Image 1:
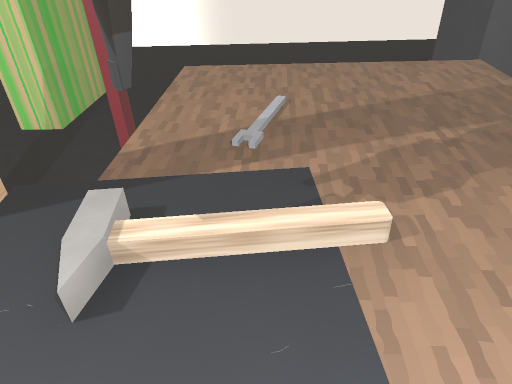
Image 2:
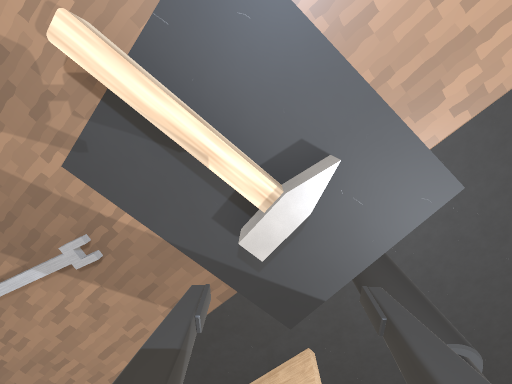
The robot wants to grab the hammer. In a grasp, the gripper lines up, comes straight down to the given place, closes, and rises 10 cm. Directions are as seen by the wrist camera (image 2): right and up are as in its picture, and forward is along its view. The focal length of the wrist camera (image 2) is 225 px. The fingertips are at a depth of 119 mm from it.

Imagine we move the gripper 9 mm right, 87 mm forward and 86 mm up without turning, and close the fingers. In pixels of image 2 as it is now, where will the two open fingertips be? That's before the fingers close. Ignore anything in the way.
(239, 156) and (326, 155)

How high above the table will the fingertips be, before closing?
16 mm

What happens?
A finger hits the hammer on the way in.

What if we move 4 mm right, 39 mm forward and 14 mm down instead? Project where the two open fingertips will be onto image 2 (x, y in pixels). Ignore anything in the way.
(227, 286) and (340, 287)

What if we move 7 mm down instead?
(210, 303) and (360, 305)

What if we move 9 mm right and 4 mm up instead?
(227, 283) and (377, 285)
